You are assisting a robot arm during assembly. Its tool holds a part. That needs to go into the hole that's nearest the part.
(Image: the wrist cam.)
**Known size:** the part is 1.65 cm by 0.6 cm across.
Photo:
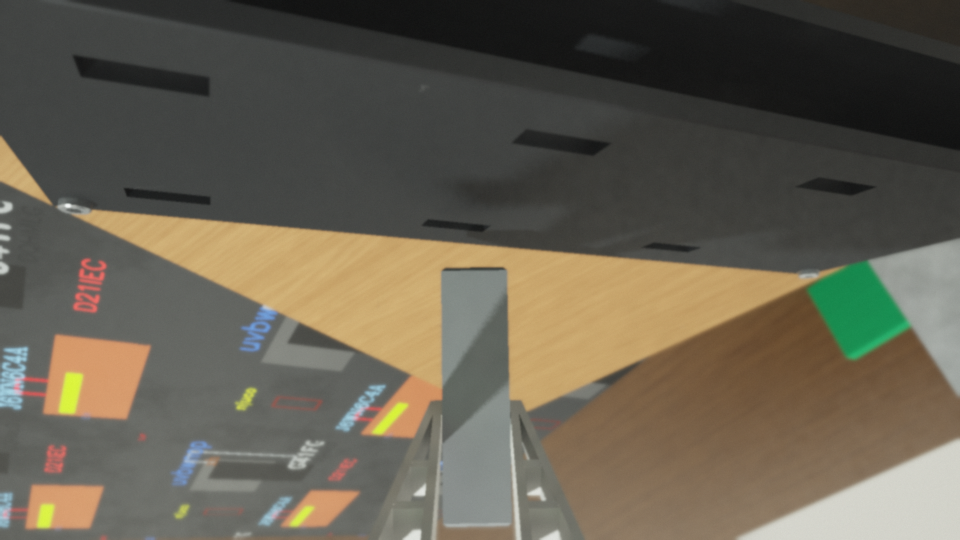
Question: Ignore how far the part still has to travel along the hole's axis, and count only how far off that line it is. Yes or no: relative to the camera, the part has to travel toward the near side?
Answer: Yes

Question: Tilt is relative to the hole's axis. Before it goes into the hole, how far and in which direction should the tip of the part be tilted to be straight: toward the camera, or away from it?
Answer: 5.7° away from the camera

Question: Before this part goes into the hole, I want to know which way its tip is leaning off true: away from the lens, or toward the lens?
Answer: Toward the lens

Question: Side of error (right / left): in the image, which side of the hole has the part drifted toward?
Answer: Right

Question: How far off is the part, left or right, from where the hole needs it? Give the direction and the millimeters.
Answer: 4.6 mm right

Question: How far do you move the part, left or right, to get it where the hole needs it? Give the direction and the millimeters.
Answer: 4.6 mm left
